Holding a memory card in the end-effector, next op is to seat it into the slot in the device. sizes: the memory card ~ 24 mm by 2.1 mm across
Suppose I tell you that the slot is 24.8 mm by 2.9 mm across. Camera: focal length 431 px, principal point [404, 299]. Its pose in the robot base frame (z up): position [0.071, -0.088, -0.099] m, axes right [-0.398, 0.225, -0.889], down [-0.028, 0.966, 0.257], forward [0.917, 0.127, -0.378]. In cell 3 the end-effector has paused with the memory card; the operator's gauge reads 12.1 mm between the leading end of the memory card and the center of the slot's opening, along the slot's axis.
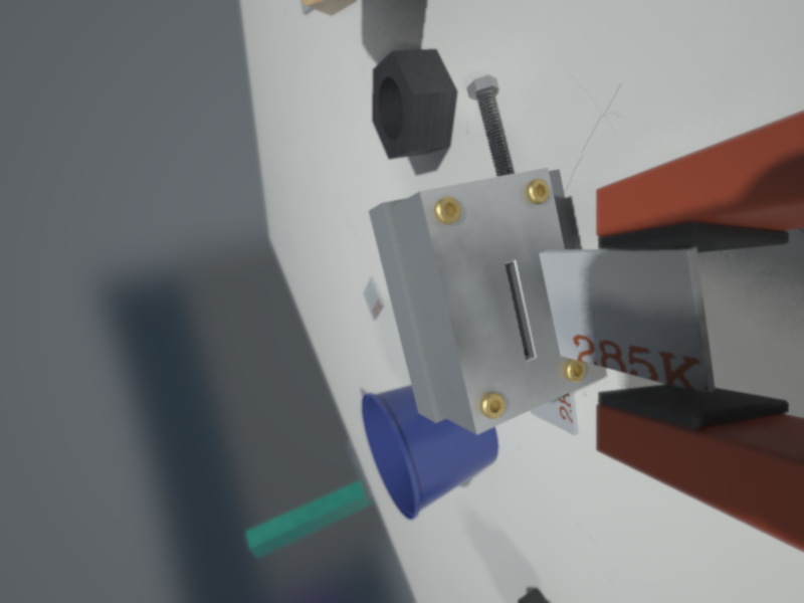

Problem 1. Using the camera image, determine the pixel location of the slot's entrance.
[520, 311]
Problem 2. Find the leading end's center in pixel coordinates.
[553, 304]
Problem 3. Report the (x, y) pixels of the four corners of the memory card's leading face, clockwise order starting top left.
[538, 253], [545, 250], [566, 352], [559, 355]
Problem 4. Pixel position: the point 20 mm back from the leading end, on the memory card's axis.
[633, 314]
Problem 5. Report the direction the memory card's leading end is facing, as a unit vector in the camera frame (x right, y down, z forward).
[-0.41, -0.08, 0.91]
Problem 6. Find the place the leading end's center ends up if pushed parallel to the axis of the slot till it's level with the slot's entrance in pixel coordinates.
[518, 303]
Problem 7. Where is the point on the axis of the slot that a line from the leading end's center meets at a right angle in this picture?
[555, 312]
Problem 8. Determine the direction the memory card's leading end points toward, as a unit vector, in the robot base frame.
[1.00, -0.05, 0.00]
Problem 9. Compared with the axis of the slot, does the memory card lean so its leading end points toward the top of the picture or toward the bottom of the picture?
Up
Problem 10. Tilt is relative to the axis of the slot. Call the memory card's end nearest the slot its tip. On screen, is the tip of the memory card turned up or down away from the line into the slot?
up
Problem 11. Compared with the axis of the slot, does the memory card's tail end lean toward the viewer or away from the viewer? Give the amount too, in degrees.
1° away
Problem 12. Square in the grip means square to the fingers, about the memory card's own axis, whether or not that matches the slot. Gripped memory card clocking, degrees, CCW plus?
+19°
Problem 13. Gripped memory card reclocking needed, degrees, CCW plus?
-19°
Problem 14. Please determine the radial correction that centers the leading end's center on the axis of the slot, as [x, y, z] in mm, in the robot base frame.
[-0.1, 2.0, -0.2]
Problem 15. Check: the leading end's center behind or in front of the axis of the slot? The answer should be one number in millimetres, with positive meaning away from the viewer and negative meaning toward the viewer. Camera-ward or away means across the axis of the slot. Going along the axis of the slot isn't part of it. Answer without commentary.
-1
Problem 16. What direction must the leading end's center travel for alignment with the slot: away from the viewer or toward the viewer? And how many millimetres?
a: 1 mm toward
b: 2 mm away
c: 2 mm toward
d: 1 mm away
d
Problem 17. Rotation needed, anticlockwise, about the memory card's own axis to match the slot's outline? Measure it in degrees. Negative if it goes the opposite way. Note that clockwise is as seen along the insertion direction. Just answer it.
-4
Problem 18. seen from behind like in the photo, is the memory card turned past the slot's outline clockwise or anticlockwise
anticlockwise
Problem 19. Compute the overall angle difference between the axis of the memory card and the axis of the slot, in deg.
5
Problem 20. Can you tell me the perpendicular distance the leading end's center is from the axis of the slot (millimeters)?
2
